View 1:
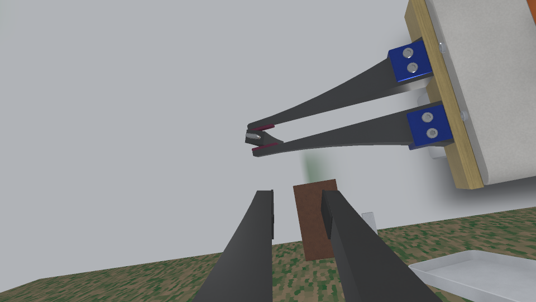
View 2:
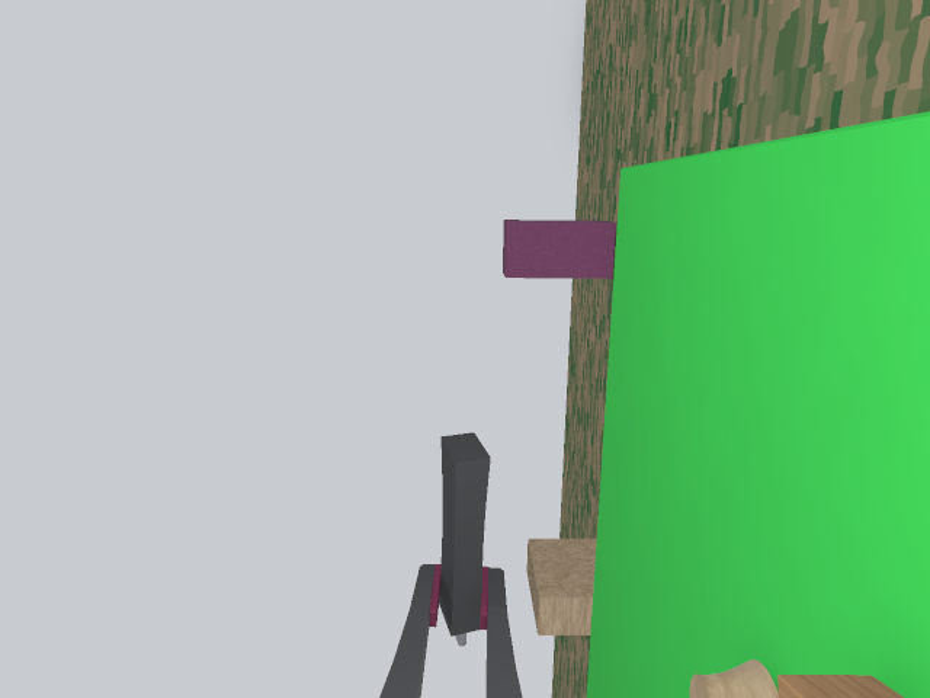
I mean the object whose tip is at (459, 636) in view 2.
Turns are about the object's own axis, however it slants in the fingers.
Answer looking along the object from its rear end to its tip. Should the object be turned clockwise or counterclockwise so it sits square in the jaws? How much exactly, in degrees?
clockwise, 20°

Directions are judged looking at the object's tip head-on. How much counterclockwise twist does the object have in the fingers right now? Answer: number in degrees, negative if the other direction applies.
-20

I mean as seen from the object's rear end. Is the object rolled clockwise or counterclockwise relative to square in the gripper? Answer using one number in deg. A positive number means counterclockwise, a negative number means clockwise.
20

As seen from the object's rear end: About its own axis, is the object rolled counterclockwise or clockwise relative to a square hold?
counterclockwise

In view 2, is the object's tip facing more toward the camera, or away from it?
away
